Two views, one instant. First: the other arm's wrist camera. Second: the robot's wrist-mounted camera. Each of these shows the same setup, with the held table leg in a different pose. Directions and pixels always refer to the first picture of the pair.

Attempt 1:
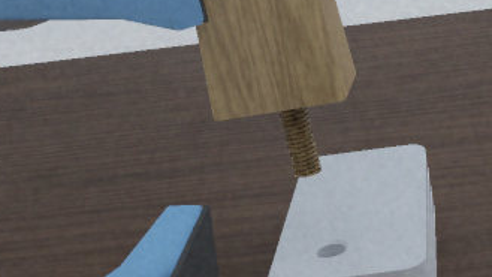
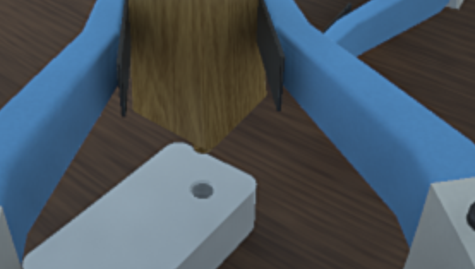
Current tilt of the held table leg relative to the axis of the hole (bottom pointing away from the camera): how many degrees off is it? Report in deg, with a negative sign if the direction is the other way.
-5
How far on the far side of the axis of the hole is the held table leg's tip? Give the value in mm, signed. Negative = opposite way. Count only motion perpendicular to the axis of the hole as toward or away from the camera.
+1.0

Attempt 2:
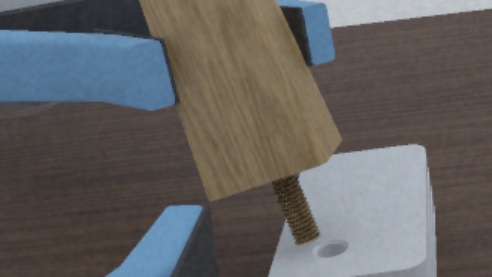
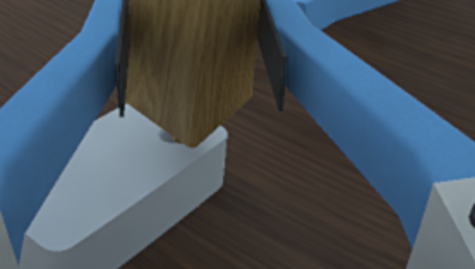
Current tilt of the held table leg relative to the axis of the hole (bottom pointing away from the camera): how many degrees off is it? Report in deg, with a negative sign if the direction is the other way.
-13
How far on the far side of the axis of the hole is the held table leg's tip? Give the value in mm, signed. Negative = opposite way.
+2.1

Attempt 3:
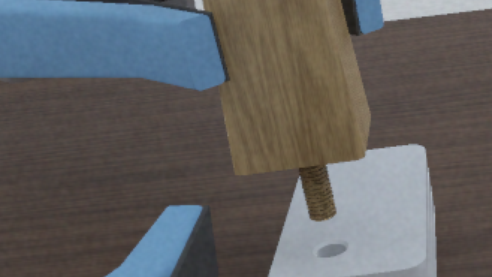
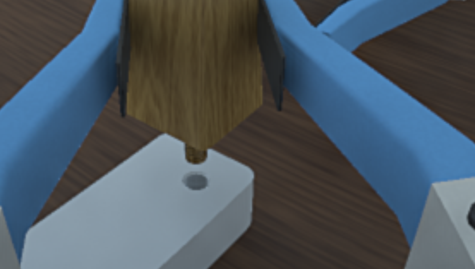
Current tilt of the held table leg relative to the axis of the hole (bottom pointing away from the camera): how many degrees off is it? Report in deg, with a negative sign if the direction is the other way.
0
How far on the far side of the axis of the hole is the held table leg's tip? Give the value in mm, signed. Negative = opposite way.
0.0

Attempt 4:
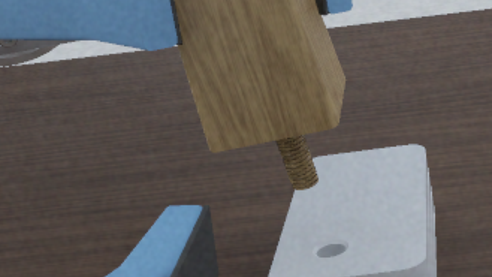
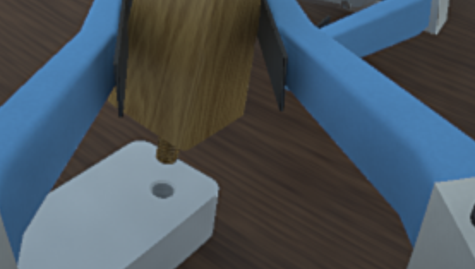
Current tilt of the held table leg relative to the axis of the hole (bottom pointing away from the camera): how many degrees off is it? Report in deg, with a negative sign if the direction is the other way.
+4
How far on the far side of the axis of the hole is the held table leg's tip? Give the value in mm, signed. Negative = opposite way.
+3.3
